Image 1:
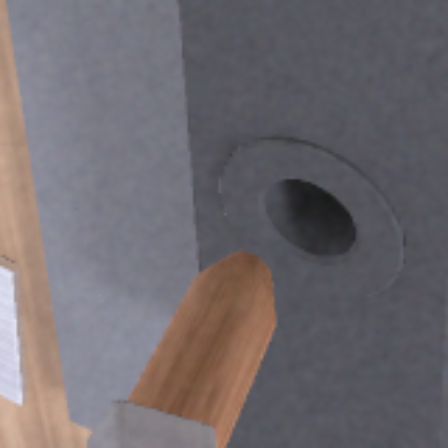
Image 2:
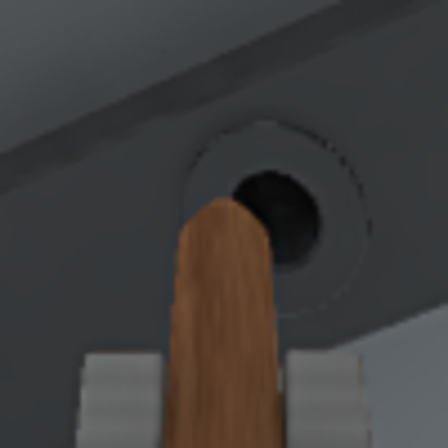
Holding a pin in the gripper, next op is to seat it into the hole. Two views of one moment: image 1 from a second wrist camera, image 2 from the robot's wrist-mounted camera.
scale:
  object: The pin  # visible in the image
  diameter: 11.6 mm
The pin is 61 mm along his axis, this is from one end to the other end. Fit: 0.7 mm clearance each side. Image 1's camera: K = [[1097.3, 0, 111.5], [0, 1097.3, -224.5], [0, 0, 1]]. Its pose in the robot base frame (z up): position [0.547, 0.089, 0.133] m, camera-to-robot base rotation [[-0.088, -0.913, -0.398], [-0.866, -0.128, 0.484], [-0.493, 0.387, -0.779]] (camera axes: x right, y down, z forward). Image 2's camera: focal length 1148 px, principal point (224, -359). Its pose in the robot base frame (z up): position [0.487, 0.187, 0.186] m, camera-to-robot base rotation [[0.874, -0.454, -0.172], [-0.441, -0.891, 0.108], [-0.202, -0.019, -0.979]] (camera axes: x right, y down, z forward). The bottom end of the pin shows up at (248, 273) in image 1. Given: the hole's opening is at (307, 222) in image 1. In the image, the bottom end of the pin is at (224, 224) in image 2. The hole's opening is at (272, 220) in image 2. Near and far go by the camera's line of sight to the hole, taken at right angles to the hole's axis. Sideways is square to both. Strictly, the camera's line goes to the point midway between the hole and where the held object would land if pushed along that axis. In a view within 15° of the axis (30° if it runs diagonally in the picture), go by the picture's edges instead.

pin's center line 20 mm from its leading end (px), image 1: (196, 380)
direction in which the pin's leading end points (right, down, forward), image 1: [0.41, -0.23, 0.88]
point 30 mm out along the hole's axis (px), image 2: (229, 347)
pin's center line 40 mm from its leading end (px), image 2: (224, 429)
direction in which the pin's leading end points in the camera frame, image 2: [0.00, 0.01, 1.00]
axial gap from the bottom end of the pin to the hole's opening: 8.7 mm
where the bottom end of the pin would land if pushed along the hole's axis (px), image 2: (236, 194)
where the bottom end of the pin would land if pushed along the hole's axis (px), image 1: (272, 227)
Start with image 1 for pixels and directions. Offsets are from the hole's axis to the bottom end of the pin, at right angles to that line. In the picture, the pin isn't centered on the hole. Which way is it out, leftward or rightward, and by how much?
Leftward, 3.7 mm
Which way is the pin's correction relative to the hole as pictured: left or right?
Right
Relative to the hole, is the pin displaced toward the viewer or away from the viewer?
Away from the viewer
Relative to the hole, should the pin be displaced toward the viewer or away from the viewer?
Toward the viewer
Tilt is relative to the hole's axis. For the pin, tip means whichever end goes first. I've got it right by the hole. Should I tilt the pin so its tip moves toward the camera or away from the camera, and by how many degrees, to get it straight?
Tip toward the camera, 12°
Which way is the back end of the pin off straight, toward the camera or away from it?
Toward the camera, by 12°.
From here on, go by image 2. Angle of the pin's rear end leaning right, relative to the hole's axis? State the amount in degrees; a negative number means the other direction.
11
